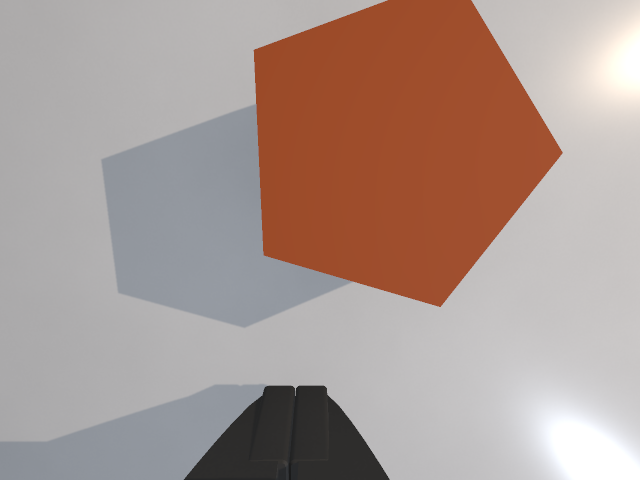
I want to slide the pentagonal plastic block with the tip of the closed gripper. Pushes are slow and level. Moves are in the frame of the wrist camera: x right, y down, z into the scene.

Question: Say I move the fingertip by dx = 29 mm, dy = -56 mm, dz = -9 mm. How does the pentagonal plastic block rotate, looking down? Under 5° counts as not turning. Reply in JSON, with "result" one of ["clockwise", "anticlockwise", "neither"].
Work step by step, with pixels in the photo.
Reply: The push goes from [295, 405] to [390, 230].
In the photo, it goes mostly up.
The center of mass is at [377, 161].
The push's line passes right of the center of mass.
Pushing up, right of the center of mass, turns it counterclockwise.
Answer: {"result": "anticlockwise"}

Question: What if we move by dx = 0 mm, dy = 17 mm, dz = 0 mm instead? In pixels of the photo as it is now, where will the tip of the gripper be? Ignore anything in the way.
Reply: [295, 457]

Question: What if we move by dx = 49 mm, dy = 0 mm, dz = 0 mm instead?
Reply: [447, 405]
